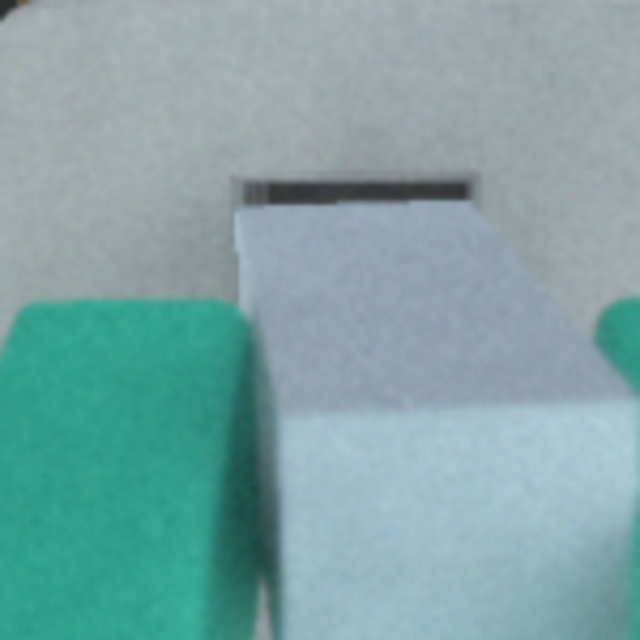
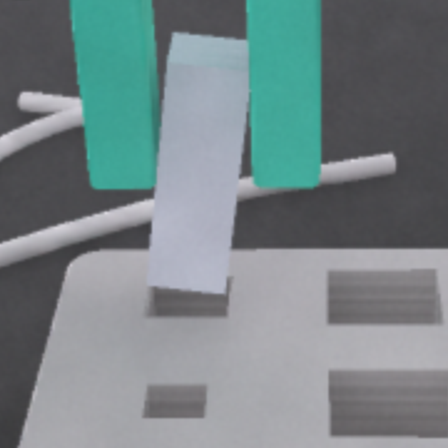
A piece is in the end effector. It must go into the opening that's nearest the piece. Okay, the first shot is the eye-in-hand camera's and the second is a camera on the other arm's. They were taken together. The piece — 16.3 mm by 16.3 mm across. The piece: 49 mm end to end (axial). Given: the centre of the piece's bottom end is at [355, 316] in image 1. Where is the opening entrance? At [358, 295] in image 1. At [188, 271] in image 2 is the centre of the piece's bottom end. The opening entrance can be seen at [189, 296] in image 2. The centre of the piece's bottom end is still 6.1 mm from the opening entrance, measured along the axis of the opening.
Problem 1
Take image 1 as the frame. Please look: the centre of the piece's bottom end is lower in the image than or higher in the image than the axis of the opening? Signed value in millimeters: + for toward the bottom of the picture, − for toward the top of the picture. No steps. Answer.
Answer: +0.1
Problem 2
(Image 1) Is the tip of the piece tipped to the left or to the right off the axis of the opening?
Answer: left
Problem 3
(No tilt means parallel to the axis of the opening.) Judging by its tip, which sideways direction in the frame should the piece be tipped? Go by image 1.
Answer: Right
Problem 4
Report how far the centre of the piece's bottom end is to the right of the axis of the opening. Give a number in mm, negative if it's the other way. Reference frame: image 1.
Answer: 0.0
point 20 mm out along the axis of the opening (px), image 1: [348, 368]
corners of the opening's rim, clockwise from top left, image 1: [241, 183], [471, 182], [471, 403], [248, 404]
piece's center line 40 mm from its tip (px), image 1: [434, 510]
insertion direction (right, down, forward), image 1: [0.00, -0.26, 0.97]
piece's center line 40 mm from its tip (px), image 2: [207, 94]
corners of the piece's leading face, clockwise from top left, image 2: [152, 248], [228, 257], [224, 294], [146, 285]
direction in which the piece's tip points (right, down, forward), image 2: [-0.08, 0.86, 0.50]
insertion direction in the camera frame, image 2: [0.05, 0.87, 0.49]
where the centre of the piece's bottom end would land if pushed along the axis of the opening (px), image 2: [189, 296]
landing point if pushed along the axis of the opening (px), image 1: [358, 296]
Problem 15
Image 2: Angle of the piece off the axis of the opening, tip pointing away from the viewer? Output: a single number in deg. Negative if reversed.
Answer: +1
